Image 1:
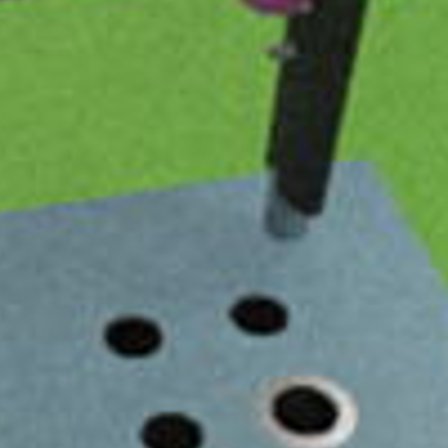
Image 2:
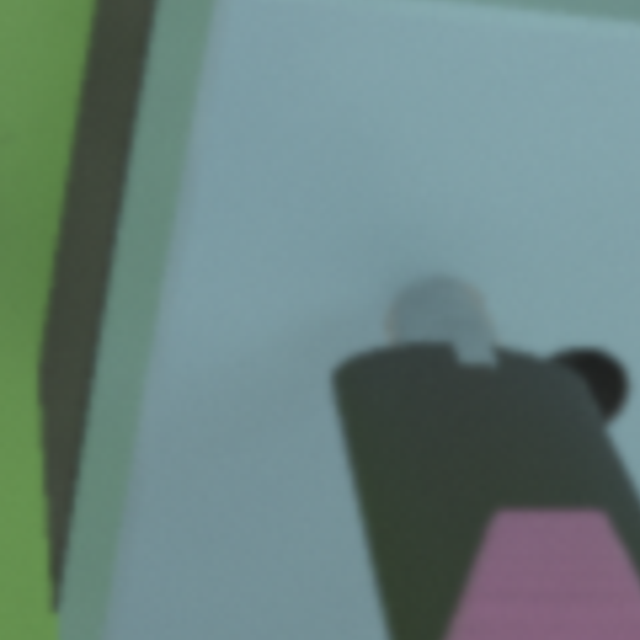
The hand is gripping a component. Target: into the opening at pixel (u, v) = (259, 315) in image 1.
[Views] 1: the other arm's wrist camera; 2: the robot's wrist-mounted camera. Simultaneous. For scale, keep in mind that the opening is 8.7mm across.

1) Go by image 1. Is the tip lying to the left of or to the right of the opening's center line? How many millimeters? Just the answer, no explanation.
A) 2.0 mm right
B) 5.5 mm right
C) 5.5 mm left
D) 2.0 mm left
A
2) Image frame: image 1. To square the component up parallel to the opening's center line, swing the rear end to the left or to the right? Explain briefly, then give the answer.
Tip at (285, 228)
30 mm back along its center line: (314, 71)
If it were straight, that would be at (308, 75)
The difference has a component of 5.5 px to the right
At about 6.84 px/mm, that's 5.5 / 6.84 = 0.8 mm
Its rear end leans asin(0.8 / 30) = 2° that way, so its tip points to the left
Answer: left
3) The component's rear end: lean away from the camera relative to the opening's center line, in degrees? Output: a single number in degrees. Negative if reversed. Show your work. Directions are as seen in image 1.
If it were straight, the component would be seen about 49° from end-on
It's seen about 51° from end-on
Its rear end leans 51 - 49 = 2° further from the camera, so its tip points nearer to the camera
Answer: 2
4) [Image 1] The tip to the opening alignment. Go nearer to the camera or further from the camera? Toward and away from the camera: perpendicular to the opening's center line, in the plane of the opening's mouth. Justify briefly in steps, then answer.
Image 1: tip at (285, 228), opening at (259, 315)
Image 2: tip at (436, 318), opening at (573, 395)
Let g be the gap along the axis, d the offset away from image 1's camera, and s the offset to the right in image 1
s ≈ 2.0 mm
In image 1 it looks 14.3 mm out along the axis: 0.71 g + 0.7 d = 14.3
In image 2 it looks -9.2 mm out along the axis: 0.62 g - 0.67 d - 0.41 s = -9.2
Solving: g = 4.1 mm, d = 16.3 mm
Answer: nearer
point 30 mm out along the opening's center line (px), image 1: (280, 165)
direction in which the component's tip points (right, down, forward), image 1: [-0.07, 0.75, 0.65]
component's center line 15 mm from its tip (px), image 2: (475, 429)
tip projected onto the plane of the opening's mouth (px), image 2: (425, 289)
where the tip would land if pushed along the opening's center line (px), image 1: (282, 247)
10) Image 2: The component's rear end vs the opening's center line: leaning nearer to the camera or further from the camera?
nearer
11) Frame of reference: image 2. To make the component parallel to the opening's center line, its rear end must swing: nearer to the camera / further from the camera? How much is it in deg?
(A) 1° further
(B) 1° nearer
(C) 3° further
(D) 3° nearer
C
